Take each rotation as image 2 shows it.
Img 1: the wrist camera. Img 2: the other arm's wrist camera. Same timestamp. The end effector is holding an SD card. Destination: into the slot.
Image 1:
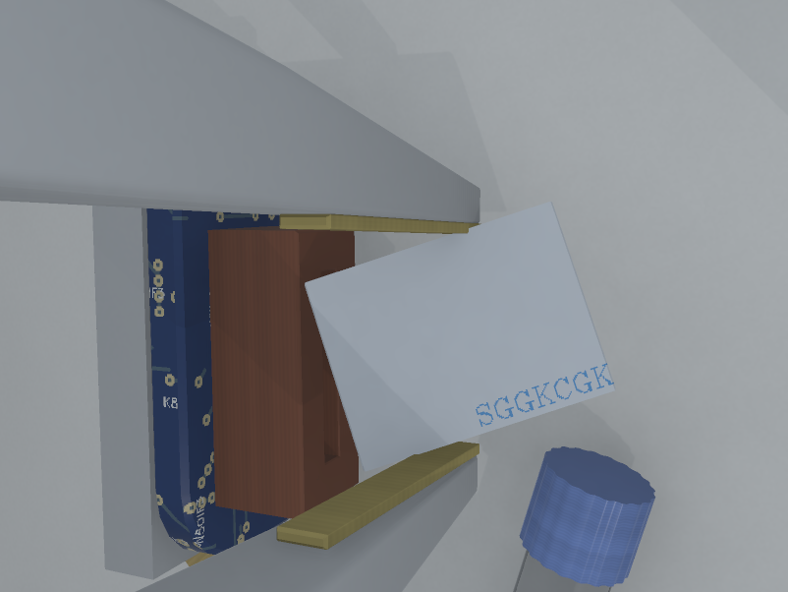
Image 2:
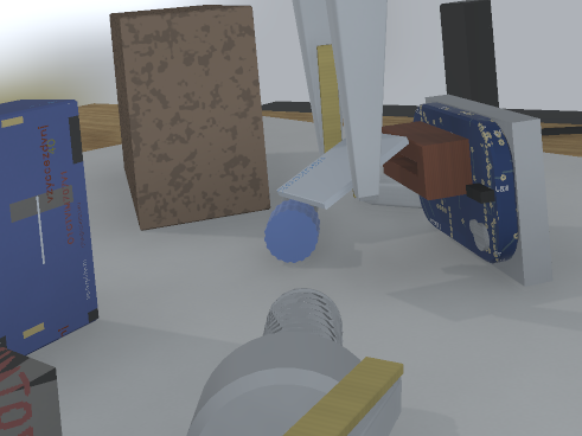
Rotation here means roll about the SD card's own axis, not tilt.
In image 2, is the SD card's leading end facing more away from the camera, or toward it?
Away

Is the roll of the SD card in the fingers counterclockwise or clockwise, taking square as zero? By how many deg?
4 deg clockwise
